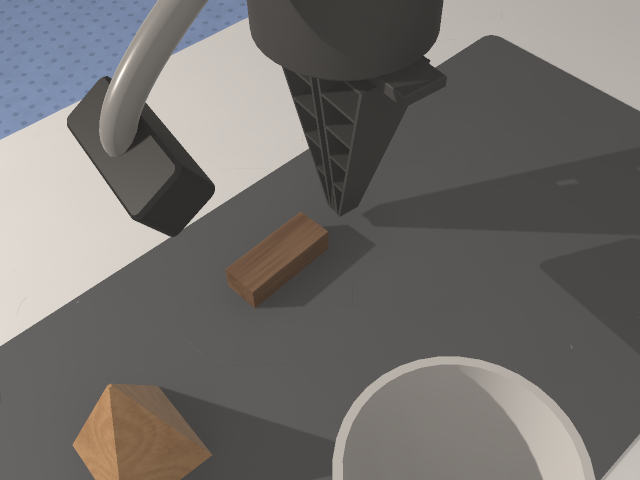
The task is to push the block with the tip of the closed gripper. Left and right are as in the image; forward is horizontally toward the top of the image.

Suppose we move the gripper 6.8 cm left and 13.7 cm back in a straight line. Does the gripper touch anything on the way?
Yes
